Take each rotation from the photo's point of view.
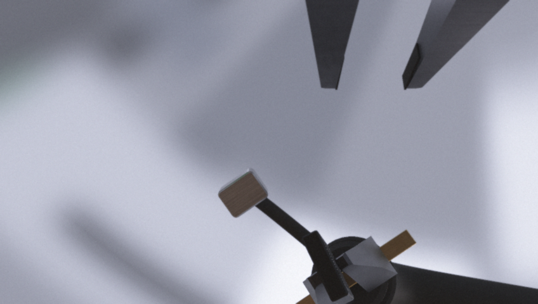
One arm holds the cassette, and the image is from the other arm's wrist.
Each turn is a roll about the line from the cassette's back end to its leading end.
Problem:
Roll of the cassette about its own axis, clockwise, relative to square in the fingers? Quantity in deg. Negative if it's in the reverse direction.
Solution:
+7
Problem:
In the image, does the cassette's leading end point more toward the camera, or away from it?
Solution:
toward
